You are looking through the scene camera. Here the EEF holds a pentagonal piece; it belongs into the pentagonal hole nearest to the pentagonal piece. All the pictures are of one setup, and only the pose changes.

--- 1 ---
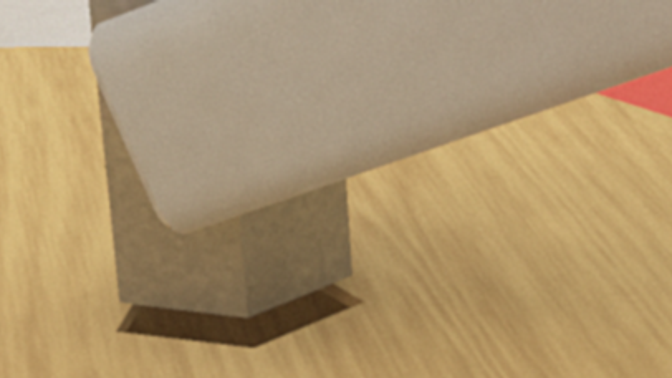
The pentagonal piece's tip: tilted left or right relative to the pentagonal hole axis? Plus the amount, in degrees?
0°
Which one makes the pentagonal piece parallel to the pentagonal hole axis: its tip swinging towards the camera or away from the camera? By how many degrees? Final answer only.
0°
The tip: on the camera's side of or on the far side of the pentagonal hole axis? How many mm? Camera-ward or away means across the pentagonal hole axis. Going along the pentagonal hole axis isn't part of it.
3.8 mm to the far side
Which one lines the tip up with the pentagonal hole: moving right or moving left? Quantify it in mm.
0.2 mm right
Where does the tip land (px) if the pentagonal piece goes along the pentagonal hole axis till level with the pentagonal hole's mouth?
[233, 291]

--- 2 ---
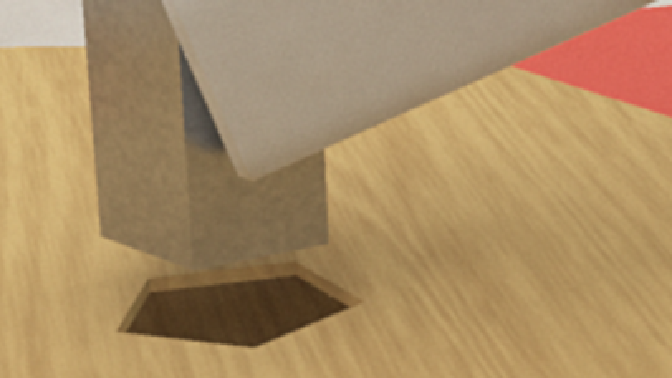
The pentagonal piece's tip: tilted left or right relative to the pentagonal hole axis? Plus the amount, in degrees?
1° left
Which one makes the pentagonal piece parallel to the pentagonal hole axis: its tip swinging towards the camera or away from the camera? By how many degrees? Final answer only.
1° towards
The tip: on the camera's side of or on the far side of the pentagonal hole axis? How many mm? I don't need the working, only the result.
6.7 mm to the far side
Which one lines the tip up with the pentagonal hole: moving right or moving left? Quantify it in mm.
0.7 mm right
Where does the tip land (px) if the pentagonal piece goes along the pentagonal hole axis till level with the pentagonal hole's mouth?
[227, 283]

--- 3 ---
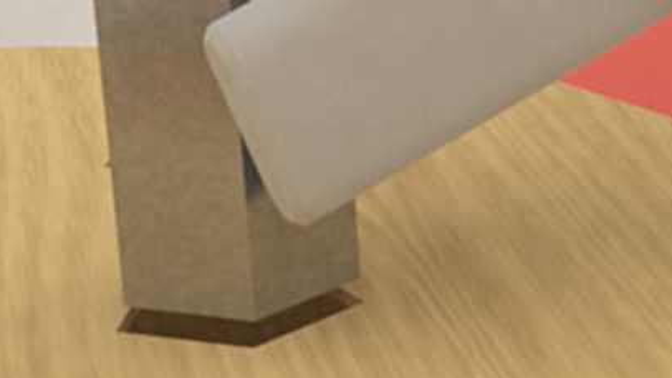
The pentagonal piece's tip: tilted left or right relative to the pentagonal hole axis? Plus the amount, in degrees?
0°
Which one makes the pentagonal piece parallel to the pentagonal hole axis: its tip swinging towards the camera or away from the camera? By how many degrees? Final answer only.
0°
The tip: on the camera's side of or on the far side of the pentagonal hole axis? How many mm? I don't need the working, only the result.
0.0 mm
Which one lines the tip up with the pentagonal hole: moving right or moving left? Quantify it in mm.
0.5 mm left
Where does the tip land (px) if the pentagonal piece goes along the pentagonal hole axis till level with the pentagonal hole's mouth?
[239, 302]

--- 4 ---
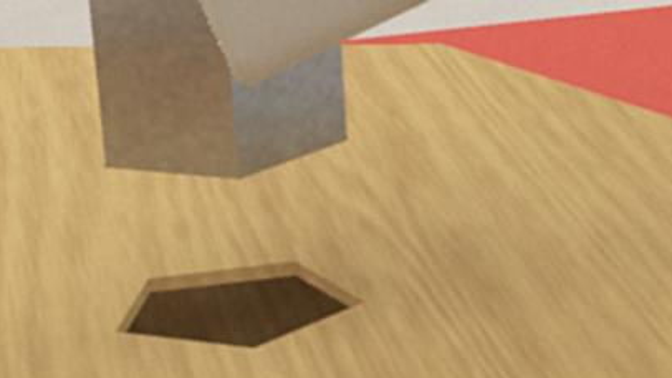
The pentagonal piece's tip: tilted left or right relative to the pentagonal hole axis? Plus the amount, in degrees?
0°
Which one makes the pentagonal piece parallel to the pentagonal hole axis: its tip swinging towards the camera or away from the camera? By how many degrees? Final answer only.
0°
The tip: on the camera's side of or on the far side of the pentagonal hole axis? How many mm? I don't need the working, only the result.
0.0 mm
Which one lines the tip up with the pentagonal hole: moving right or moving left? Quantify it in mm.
0.0 mm
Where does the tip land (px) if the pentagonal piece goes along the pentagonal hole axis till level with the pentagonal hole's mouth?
[235, 303]

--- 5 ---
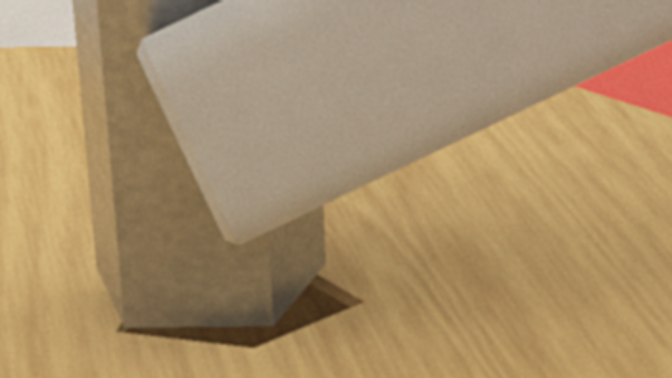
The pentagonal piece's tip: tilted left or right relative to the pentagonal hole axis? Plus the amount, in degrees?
1° left
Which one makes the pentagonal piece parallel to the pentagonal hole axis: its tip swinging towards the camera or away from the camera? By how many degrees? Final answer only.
6° towards
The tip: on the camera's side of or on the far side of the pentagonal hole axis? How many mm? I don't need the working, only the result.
2.4 mm to the far side
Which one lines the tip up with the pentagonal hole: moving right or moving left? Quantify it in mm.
2.8 mm right
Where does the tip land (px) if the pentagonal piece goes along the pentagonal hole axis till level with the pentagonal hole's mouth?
[209, 297]

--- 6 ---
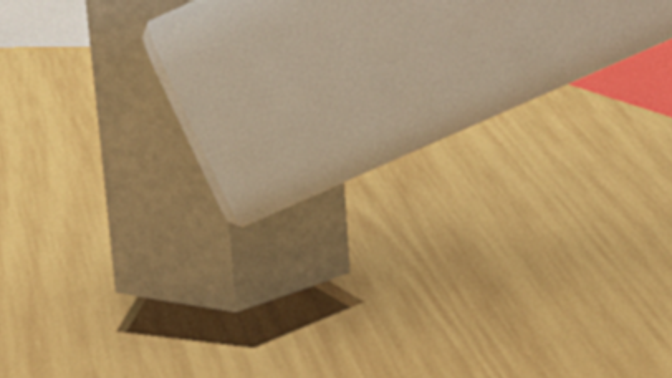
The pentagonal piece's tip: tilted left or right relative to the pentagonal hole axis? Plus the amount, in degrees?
0°
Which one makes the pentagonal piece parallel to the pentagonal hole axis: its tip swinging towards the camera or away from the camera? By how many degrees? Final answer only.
0°
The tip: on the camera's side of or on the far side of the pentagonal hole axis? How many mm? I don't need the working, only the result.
4.2 mm to the far side
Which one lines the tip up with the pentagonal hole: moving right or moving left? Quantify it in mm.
0.1 mm right
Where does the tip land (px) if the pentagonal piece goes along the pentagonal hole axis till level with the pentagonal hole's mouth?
[233, 290]

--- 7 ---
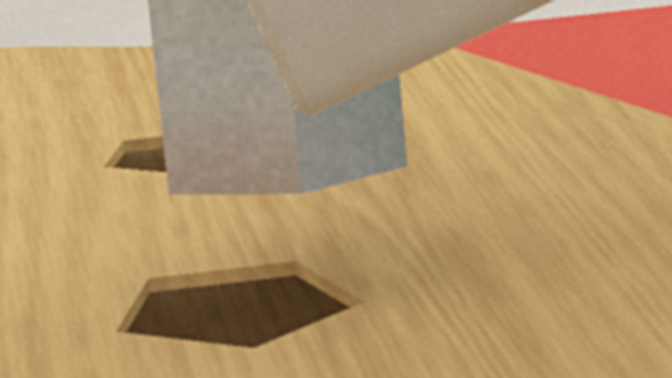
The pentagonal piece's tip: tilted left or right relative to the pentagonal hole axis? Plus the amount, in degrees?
1° right
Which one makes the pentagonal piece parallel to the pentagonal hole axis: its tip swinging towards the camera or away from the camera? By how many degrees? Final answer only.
8° away
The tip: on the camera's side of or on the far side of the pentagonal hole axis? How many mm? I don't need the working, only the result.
1.3 mm to the far side
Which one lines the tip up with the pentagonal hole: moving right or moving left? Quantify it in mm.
6.2 mm left
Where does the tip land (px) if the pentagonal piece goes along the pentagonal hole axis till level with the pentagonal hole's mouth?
[292, 294]

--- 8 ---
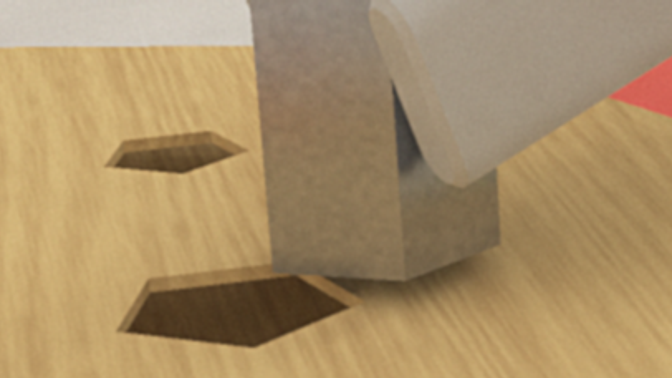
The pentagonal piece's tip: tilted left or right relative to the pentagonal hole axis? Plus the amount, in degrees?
1° right
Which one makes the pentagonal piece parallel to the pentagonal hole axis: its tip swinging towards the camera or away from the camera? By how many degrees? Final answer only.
3° away
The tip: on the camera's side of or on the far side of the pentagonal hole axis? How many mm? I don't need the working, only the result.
7.2 mm to the far side
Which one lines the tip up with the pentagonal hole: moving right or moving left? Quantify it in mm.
16.0 mm left
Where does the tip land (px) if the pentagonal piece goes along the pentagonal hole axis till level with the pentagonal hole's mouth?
[381, 270]
